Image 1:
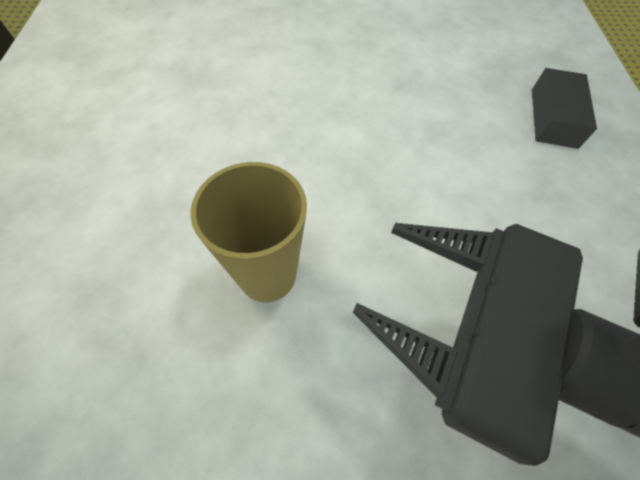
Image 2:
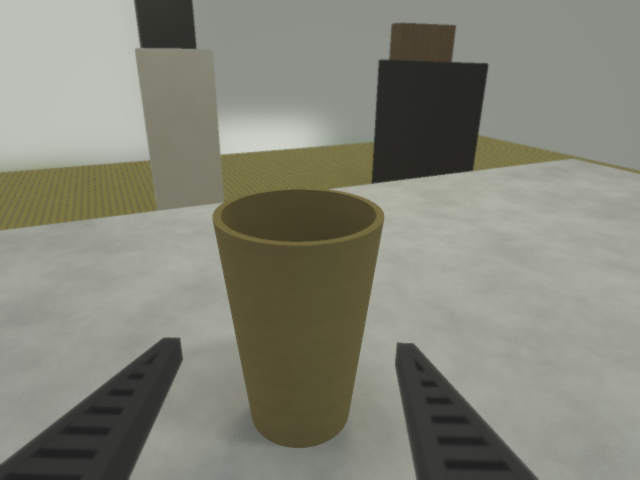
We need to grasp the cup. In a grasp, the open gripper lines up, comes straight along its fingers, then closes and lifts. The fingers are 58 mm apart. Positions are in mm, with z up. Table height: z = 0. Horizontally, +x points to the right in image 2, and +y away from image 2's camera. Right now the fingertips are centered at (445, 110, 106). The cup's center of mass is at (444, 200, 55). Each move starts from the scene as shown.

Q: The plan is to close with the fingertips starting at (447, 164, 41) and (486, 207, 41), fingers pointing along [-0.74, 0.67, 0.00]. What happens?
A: It slips out as the fingers close.

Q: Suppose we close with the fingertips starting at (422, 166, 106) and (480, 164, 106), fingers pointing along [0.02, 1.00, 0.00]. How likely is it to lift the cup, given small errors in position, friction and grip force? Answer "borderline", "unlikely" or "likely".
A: unlikely

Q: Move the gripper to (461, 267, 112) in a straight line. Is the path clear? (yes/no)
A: no

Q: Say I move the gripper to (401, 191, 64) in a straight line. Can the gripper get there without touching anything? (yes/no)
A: no
